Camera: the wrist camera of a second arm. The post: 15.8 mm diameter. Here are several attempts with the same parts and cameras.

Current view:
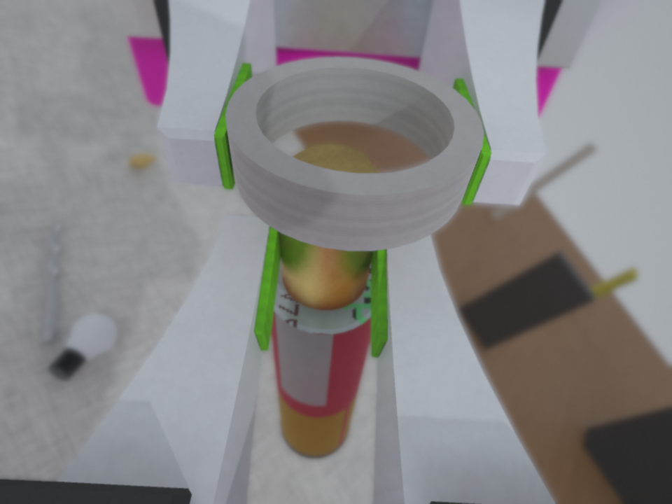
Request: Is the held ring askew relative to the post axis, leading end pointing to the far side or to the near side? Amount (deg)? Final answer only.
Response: 0°
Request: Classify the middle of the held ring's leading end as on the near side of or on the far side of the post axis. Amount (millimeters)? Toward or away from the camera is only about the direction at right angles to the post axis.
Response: Near side, 1.1 mm
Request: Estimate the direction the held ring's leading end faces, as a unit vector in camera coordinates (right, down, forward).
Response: [-0.06, 0.67, 0.74]
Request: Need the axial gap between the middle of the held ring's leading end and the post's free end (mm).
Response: 1.0 mm

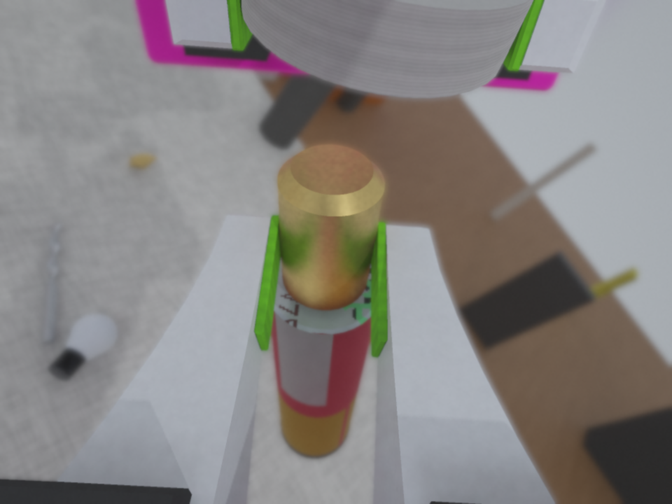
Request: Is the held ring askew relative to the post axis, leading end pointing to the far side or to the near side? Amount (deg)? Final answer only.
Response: Far side, 3°
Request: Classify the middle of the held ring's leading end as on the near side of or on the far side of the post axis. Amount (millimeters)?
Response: Far side, 5.8 mm
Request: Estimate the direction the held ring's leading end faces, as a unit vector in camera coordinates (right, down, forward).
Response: [-0.16, 0.61, 0.77]
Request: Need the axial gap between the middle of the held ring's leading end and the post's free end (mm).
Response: 17.1 mm

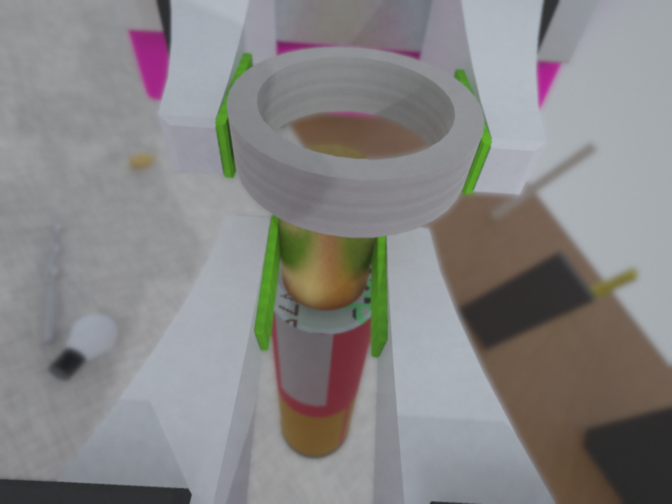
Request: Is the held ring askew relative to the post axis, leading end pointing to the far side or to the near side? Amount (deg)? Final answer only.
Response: 0°
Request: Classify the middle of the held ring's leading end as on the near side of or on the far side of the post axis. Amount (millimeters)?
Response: Far side, 0.1 mm
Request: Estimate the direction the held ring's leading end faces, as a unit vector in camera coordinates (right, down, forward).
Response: [-0.06, 0.66, 0.75]
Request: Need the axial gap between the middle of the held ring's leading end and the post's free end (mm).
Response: 1.9 mm

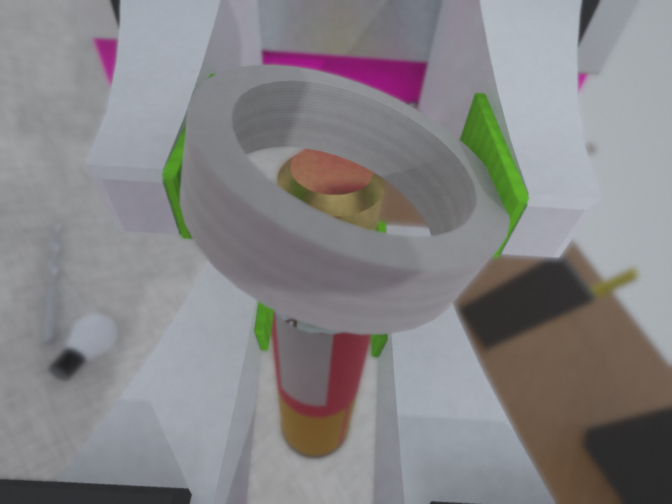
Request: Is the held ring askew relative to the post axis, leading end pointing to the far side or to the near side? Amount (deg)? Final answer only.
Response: Near side, 5°
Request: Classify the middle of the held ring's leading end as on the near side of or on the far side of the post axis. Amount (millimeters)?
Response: Near side, 14.9 mm
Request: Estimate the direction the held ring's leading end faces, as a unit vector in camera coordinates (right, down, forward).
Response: [-0.33, 0.68, 0.65]
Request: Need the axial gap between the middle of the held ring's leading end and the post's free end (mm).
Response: 5.2 mm

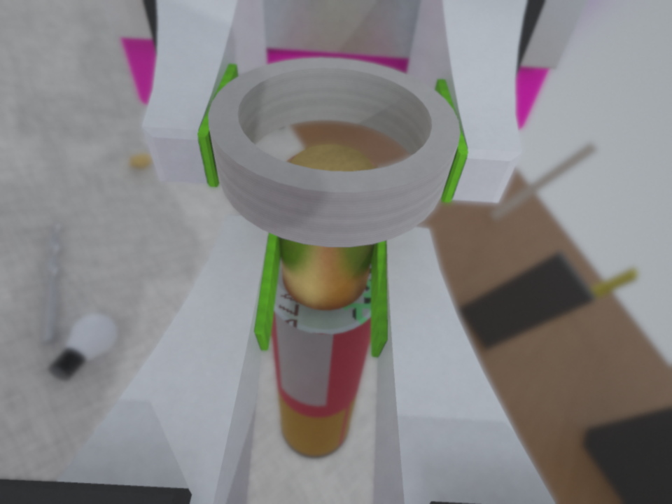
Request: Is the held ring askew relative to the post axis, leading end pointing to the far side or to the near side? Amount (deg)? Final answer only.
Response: 0°
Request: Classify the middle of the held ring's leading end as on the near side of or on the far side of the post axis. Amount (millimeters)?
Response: 0.0 mm
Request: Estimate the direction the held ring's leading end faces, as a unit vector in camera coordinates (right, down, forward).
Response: [-0.06, 0.66, 0.75]
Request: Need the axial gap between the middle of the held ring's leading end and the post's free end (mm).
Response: 0.1 mm

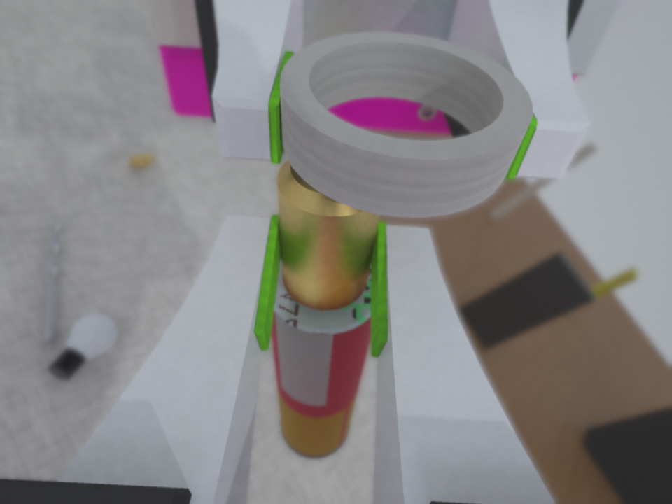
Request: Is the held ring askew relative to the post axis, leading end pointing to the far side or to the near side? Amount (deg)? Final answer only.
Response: Far side, 1°
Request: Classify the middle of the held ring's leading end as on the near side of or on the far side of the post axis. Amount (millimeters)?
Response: Far side, 3.5 mm
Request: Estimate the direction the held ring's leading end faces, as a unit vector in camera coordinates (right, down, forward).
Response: [-0.06, 0.65, 0.76]
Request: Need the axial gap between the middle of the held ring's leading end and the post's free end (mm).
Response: 3.2 mm

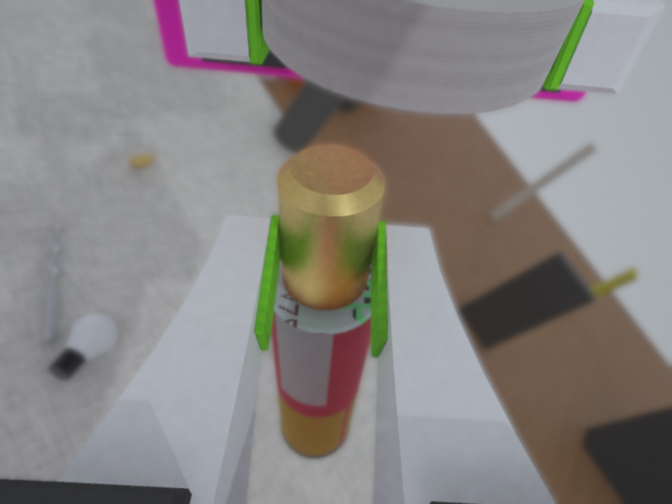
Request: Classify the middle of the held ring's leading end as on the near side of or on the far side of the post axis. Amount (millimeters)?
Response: Far side, 1.4 mm
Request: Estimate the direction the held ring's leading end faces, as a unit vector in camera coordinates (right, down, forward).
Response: [-0.11, 0.66, 0.74]
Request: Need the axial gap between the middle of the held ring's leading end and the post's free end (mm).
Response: 17.3 mm

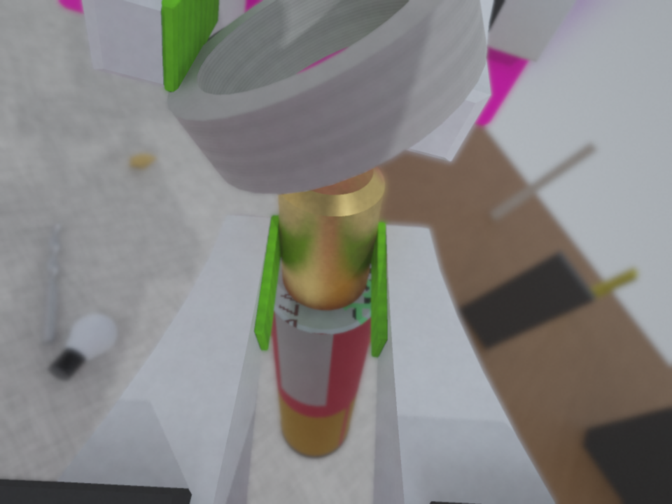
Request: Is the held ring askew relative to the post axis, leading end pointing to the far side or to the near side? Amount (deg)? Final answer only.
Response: 0°
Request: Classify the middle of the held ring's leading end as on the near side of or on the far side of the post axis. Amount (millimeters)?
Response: Near side, 4.8 mm
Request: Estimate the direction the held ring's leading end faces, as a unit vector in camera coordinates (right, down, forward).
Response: [0.39, 0.62, 0.68]
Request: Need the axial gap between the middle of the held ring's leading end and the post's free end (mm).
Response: 13.3 mm
